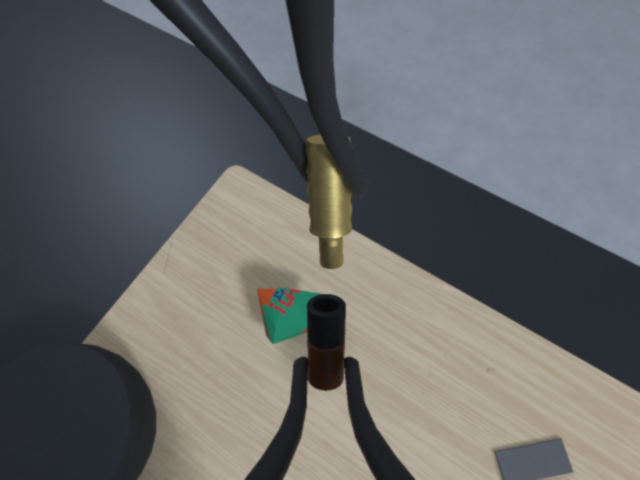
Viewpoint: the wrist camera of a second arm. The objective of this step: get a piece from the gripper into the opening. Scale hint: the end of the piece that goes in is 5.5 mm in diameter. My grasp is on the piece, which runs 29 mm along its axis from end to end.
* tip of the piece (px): (331, 263)
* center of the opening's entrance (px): (326, 303)
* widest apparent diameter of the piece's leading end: 24 px
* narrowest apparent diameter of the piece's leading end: 11 px
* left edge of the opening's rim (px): (313, 303)
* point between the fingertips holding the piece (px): (337, 185)
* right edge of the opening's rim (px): (339, 303)
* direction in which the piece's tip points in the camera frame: [0.03, 0.90, 0.43]
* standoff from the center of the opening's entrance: 10.1 mm
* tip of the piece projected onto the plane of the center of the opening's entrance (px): (330, 300)
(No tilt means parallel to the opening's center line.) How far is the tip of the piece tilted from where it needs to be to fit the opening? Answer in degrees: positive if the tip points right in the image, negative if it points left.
+2°
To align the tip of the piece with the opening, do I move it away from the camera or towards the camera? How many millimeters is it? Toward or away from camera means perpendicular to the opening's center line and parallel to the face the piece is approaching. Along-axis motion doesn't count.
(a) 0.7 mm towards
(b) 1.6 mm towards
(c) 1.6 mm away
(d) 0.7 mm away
b
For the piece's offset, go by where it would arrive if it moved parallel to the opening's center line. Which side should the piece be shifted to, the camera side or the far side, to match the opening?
The camera side, 1.6 mm.
